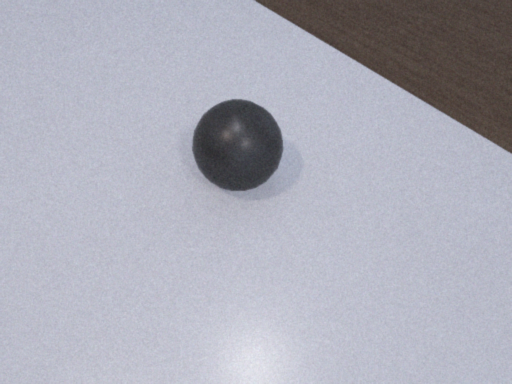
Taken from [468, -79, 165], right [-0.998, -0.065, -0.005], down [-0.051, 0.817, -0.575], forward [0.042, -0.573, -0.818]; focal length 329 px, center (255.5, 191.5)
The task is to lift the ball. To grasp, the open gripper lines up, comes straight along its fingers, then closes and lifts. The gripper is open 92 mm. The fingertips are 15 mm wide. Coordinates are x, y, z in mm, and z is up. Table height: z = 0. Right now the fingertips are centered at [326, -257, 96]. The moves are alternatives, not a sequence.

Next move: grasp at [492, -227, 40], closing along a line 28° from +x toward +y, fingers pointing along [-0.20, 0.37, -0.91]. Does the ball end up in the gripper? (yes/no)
no

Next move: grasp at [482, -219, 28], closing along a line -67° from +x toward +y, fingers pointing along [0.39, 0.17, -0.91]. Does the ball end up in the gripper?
Yes.

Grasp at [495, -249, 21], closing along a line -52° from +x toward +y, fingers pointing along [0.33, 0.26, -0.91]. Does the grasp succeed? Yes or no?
No

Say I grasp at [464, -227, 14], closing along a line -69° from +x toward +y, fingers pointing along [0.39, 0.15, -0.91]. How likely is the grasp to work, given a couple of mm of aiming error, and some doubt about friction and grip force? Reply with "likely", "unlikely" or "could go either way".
unlikely

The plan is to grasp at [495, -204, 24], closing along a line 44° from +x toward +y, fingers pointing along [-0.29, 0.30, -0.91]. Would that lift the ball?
Yes
